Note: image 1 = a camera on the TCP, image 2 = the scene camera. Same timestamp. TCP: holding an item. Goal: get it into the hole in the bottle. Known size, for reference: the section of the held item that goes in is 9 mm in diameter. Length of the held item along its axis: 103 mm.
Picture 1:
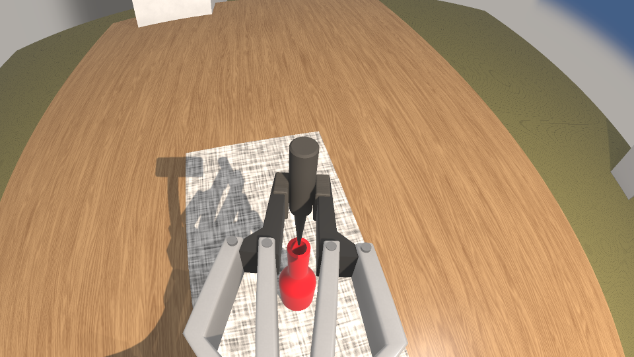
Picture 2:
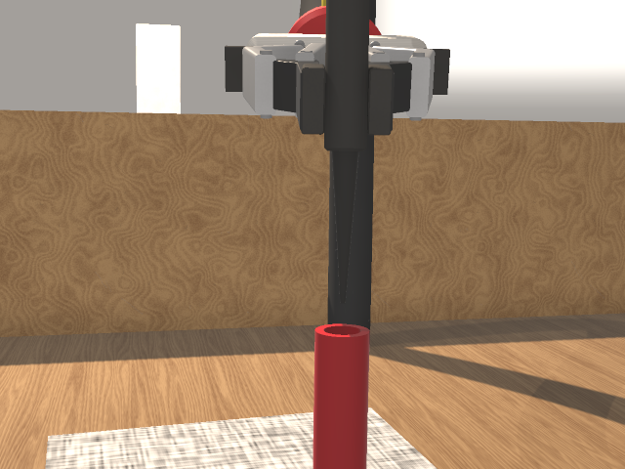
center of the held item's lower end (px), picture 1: (298, 244)
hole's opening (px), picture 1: (298, 247)
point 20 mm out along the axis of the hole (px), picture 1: (299, 235)
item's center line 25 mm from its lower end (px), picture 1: (299, 228)
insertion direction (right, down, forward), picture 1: [-0.07, 0.62, 0.78]
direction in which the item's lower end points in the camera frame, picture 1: [-0.07, 0.62, 0.78]
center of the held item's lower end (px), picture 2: (342, 302)
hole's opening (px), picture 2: (342, 330)
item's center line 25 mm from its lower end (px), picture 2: (344, 228)
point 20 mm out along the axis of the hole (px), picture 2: (343, 271)
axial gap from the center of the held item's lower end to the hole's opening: 9.0 mm
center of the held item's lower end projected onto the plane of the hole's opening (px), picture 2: (342, 329)
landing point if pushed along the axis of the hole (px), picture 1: (298, 249)
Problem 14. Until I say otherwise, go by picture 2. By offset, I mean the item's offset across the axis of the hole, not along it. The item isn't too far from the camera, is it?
Yes, it is.
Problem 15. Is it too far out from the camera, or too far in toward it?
Too far out from the camera, 1.5 mm.
